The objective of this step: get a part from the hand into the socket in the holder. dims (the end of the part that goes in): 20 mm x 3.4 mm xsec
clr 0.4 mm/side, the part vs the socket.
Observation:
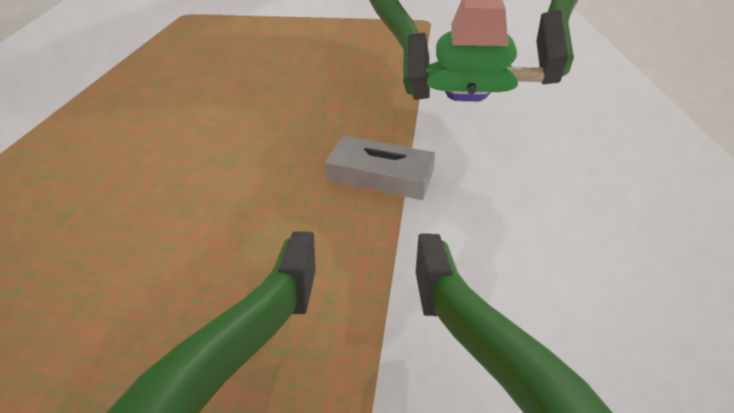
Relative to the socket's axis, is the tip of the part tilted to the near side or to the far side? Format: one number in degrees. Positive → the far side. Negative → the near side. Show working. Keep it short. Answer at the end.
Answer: If it were straight, the part would be seen about 60° from end-on
It's seen about 60° from end-on
Its top leans 60 - 60 = 0°
=> 0

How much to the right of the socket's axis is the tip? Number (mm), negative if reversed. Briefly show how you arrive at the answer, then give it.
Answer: Tip at [466, 99], socket at [383, 154]
Gap along the axis ≈ 33.3 mm
Pushed straight in, it lands at [456, 161]
Its miss has a component of 73.3 px right
Scale that way ≈ 2.06 px/mm
Offset = 73.3 / 2.06 = 35.6 mm
=> 35.6

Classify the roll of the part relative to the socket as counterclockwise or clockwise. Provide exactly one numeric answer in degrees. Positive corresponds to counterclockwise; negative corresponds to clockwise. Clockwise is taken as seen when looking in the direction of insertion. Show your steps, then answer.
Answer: Across its tip, its midline runs from [448, 99] to [485, 100]
Matched to the socket, that would run from [448, 97] to [485, 102]
So it's rolled about 13° counterclockwise
=> 13

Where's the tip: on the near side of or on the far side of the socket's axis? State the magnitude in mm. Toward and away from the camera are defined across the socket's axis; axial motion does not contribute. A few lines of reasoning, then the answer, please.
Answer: Tip at [466, 99], socket at [383, 154]
Gap along the axis ≈ 33.3 mm
Pushed straight in, it lands at [456, 161]
Its miss has a component of 2.8 px to the near side
Scale that way ≈ 1.29 px/mm
Offset = 2.8 / 1.29 = 2.2 mm
=> 2.2 mm to the near side
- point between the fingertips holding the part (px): [483, 80]
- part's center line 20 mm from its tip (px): [474, 53]
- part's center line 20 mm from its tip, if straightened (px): [474, 53]
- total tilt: 0°
